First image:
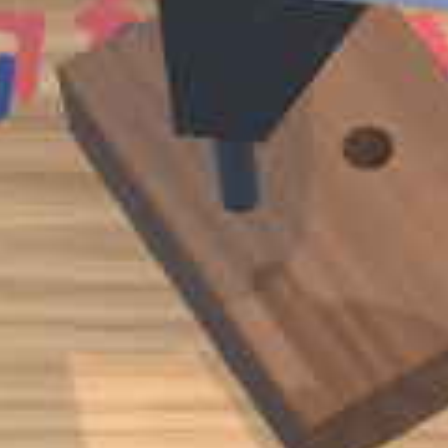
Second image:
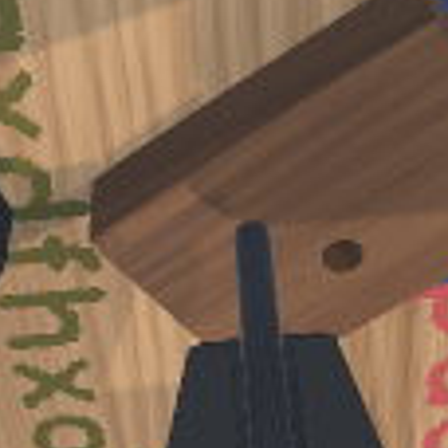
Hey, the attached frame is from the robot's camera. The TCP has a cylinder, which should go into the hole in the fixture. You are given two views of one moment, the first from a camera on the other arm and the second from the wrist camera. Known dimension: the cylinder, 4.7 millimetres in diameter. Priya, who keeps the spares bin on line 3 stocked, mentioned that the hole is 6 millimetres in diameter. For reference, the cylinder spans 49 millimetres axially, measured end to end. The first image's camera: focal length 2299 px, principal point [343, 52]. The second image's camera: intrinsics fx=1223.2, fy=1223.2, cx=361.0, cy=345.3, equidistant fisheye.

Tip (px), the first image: [240, 195]
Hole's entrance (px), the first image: [368, 147]
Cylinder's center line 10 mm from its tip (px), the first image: [233, 144]
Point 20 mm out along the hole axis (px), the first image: [363, 43]
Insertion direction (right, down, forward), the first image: [0.03, 0.59, 0.81]
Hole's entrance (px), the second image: [343, 256]
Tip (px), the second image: [251, 234]
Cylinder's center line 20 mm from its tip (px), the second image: [261, 344]
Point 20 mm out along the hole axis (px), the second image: [360, 357]
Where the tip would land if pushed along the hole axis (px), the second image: [248, 188]
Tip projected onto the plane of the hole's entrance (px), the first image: [245, 242]

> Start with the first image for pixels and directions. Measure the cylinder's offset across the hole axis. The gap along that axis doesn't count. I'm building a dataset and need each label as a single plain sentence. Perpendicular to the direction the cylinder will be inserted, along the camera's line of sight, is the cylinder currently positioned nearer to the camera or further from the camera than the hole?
It is positioned nearer to the camera.

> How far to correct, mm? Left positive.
-14 mm

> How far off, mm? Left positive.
14 mm
